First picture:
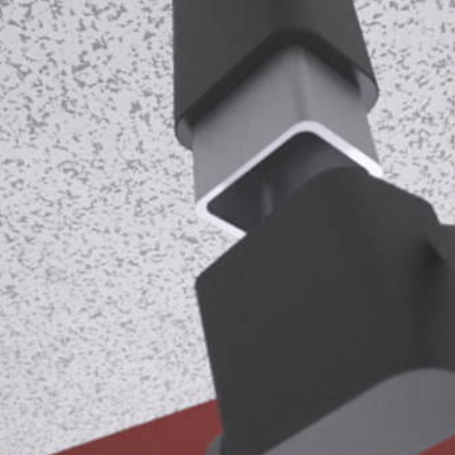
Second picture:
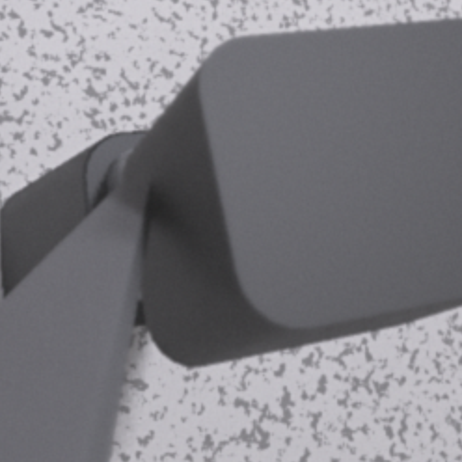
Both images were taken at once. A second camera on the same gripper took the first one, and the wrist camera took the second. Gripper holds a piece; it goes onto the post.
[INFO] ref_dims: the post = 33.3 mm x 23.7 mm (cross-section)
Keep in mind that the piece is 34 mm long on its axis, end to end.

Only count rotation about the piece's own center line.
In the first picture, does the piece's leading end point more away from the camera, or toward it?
away
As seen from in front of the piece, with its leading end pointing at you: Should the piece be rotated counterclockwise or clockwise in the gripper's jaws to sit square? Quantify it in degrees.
13.3° counterclockwise
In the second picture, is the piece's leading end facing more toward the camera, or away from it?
away
